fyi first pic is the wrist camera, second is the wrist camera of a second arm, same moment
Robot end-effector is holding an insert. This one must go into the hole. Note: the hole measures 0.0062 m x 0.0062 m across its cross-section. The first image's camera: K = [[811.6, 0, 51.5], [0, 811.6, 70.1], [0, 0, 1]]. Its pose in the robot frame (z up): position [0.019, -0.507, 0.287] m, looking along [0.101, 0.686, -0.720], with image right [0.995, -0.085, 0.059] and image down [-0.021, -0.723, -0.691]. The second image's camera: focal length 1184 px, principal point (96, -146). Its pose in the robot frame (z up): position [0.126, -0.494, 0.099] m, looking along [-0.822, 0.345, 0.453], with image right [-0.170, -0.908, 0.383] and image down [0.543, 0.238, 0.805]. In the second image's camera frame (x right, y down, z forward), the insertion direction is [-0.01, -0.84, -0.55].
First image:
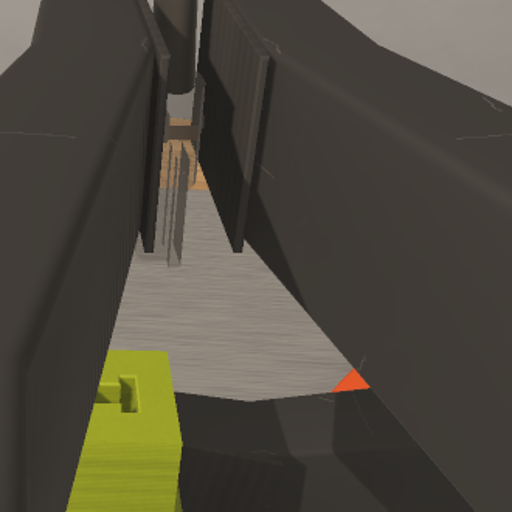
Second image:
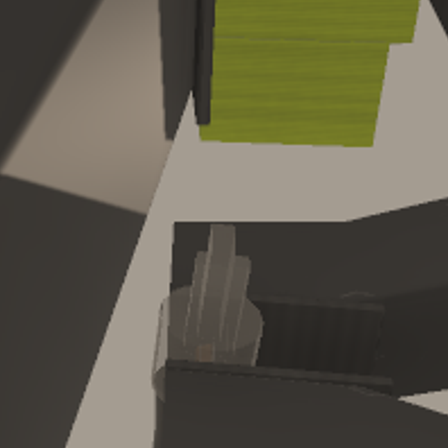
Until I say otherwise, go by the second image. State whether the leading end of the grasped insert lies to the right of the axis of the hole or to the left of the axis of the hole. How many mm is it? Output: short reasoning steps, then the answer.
Leading end at (223, 244), hole at (279, 83)
Gap along the axis ≈ 19.1 mm
Pushed straight in, it lands at (233, 115)
Its miss has a component of 43.1 px left
Scale that way ≈ 10.27 px/mm
Offset = 43.1 / 10.27 = 4.2 mm
So: 4.2 mm left

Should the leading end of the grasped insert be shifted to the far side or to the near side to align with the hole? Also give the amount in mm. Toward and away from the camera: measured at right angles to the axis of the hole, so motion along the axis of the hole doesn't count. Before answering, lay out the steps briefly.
The second image: leading end at (223, 244), hole at (279, 83)
The first image: leading end at (155, 256), hole at (114, 392)
Let g be the gap along the axis, d the offset away from the second image's camera, and s the offset to the right in the second image
s ≈ -4.2 mm
In the second image it looks 17.5 mm out along the axis: 0.72 g - 0.69 d - 0.02 s = 17.5
In the first image it looks 4.1 mm across the axis (right is positive): -0.97 d + 0.23 s = 4.1
Solving: g = 19.2 mm, d = -5.2 mm
So: 5.2 mm to the far side

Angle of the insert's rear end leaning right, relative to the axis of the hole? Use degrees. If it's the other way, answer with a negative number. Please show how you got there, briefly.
Leading end at (223, 244)
10 mm back along its center line: (213, 303)
If it were straight, that would be at (219, 303)
The difference has a component of 5.7 px left
At about 9.14 px/mm, that's 5.7 / 9.14 = 0.6 mm
Its rear end leans asin(0.6 / 10) = 3° that way, so its leading end points right
So: -3

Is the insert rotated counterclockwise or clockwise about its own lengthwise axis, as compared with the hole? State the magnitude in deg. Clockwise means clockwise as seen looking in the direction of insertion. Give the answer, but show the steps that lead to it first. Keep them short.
Across its leading end, its midline runs from (197, 241) to (249, 247)
Matched to the hole, that would run from (197, 242) to (249, 246)
So it's rolled about 2° counterclockwise
So: 2° counterclockwise

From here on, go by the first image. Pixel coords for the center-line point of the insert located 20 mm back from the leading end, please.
(166, 116)

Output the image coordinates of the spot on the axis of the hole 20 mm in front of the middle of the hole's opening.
(122, 272)

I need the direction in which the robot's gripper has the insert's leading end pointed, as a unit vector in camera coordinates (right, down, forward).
[-0.02, 0.94, 0.35]

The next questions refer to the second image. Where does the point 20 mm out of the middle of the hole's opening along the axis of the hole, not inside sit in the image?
(265, 216)

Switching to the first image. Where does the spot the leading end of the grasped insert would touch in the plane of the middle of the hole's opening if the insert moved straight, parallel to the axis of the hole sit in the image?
(145, 367)
